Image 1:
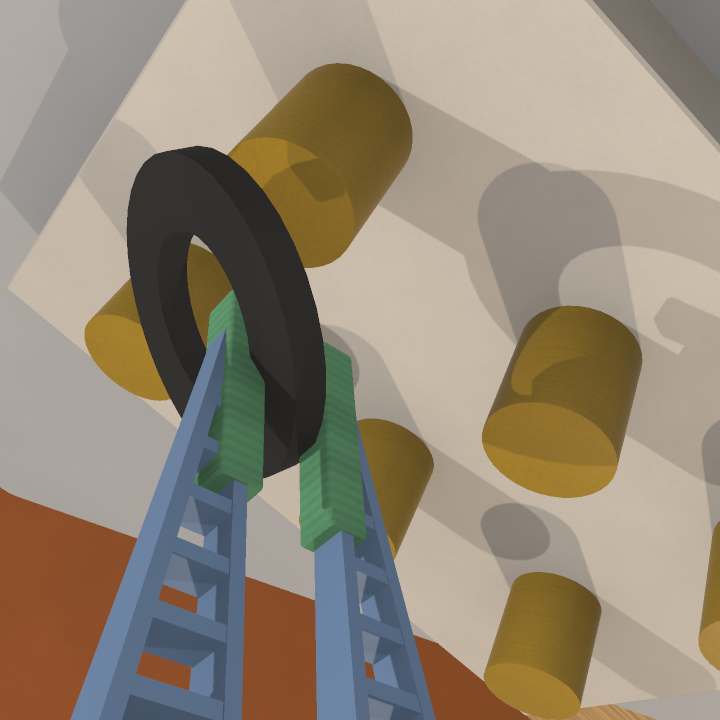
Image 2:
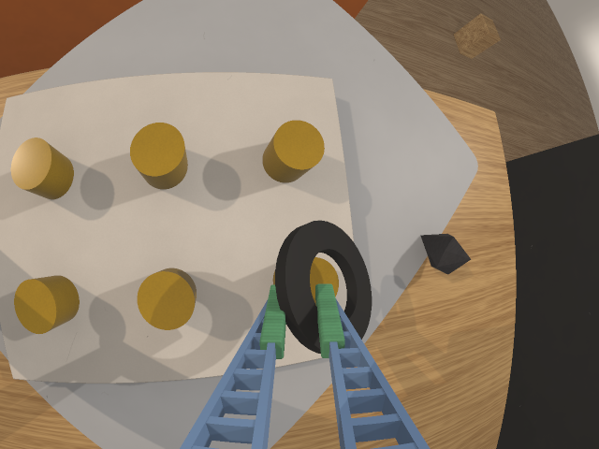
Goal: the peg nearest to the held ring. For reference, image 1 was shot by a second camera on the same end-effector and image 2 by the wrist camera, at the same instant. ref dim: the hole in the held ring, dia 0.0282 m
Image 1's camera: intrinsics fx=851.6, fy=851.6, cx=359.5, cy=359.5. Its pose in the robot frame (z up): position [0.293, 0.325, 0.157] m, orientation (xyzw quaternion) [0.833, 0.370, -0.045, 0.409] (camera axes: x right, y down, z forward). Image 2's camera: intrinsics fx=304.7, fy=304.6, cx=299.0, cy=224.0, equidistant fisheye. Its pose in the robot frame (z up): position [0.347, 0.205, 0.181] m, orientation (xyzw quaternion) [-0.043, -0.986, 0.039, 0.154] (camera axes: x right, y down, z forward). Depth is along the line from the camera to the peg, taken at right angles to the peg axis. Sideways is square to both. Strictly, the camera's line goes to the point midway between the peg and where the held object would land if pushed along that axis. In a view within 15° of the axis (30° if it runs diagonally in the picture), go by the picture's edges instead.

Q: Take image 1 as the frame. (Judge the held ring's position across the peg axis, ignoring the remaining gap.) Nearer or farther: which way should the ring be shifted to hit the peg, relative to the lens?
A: Nearer

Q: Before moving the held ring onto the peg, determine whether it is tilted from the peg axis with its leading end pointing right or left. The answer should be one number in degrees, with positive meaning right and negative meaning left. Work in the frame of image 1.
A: +31

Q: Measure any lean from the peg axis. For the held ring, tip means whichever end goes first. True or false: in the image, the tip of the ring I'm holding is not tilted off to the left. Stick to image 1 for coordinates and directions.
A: True

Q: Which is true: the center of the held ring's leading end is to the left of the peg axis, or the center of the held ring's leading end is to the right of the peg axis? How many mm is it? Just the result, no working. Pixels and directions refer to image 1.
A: Right, 4 mm

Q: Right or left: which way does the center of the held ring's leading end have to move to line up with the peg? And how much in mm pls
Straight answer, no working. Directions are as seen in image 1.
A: Left, 4 mm
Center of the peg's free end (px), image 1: (285, 206)
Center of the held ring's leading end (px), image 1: (231, 313)
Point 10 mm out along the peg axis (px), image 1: (258, 238)
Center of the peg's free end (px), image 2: (313, 284)
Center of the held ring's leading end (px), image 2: (324, 287)
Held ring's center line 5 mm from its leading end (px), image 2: (335, 285)
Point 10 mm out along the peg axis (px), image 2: (321, 286)
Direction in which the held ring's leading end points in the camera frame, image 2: [-0.71, 0.30, 0.64]
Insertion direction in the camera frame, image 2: [-0.30, 0.09, 0.95]
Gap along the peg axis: 24 mm
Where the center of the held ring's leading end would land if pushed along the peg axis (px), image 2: (304, 282)
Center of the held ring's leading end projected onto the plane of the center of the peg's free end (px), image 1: (297, 227)

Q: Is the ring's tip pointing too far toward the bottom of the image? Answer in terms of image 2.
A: Yes

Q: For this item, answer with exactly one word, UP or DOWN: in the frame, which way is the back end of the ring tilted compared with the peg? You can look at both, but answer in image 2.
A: UP
